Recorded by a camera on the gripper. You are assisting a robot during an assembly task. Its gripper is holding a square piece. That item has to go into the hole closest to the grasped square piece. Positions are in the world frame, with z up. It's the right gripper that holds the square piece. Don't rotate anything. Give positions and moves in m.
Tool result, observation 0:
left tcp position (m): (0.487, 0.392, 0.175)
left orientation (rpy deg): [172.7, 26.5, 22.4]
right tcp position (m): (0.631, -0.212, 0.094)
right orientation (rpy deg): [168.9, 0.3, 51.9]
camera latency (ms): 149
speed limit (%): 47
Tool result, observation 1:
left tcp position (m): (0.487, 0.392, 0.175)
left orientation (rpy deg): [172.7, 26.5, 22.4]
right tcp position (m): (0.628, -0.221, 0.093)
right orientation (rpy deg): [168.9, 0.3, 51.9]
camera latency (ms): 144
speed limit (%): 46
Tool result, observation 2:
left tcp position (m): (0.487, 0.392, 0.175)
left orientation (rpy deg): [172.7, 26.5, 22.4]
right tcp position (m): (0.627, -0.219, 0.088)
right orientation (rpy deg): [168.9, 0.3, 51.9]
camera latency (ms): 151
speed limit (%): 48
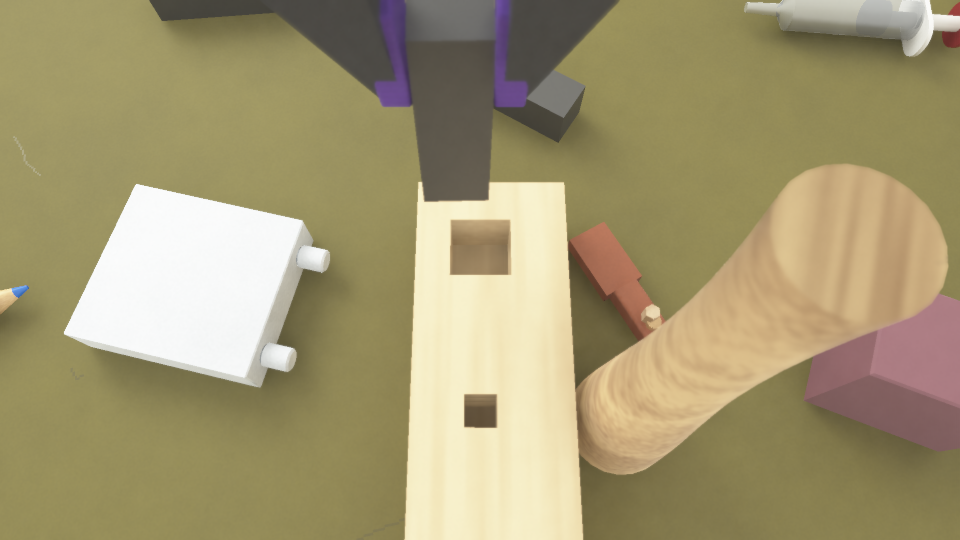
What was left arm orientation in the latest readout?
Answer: [172.7, 26.5, 22.4]
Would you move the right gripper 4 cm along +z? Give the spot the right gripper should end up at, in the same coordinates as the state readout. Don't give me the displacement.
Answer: (0.627, -0.219, 0.128)
